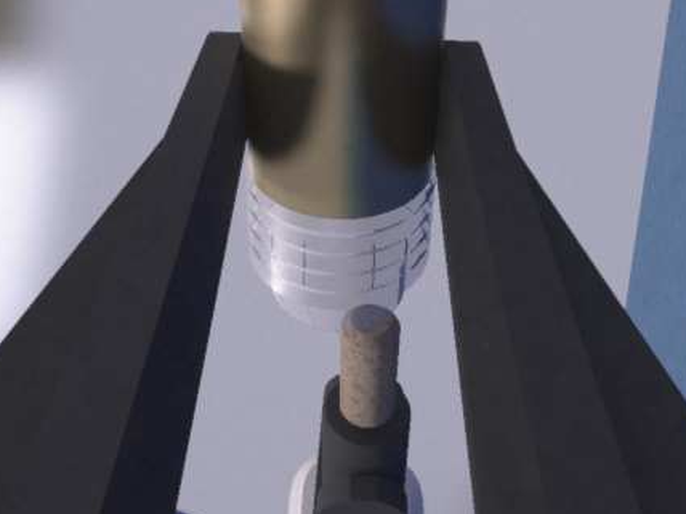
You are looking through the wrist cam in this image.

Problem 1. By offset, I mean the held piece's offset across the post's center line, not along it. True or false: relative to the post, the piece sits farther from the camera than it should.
False
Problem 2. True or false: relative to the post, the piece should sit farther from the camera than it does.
True
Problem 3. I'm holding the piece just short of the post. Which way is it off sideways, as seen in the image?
Left.
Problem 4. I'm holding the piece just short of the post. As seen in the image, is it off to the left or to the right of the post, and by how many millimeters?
To the left, 5.5 mm
